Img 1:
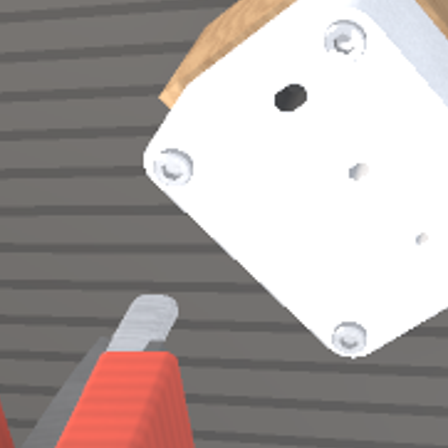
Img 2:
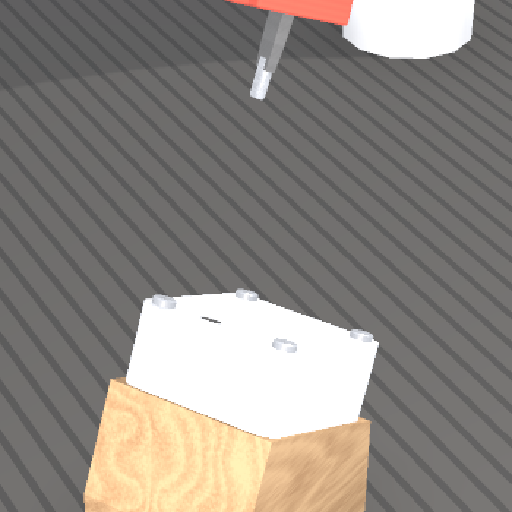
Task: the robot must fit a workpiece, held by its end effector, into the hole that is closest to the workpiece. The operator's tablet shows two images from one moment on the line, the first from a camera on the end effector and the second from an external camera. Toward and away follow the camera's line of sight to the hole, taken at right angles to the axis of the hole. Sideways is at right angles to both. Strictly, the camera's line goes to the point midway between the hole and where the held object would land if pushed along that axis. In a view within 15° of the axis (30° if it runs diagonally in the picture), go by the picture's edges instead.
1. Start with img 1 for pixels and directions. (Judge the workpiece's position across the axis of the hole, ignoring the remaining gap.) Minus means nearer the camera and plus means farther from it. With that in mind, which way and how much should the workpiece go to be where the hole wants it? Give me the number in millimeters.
+2 mm
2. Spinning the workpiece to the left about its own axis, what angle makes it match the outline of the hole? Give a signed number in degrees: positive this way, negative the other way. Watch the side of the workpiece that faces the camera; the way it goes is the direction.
+37
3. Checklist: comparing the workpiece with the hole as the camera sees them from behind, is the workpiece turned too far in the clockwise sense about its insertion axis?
Yes
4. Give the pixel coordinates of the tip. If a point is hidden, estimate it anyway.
[157, 304]
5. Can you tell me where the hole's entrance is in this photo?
[290, 98]
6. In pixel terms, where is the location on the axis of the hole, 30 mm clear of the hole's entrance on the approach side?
[249, 192]
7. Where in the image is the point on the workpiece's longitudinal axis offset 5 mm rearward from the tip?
[142, 332]
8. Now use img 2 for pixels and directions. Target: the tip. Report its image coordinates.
[256, 97]
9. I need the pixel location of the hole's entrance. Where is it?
[211, 320]
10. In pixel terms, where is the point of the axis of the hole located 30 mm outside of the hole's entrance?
[237, 214]
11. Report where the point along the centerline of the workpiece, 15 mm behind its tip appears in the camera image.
[273, 41]
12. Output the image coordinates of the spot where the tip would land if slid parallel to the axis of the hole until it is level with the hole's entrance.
[201, 321]
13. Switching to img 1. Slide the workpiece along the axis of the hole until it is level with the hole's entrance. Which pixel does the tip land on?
[270, 76]
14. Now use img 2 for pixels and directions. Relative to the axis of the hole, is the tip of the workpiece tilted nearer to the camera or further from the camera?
Further
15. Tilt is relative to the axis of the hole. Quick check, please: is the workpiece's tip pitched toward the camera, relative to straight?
No
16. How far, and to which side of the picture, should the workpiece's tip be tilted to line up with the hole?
3° to the right
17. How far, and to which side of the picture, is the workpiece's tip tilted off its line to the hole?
3° to the left
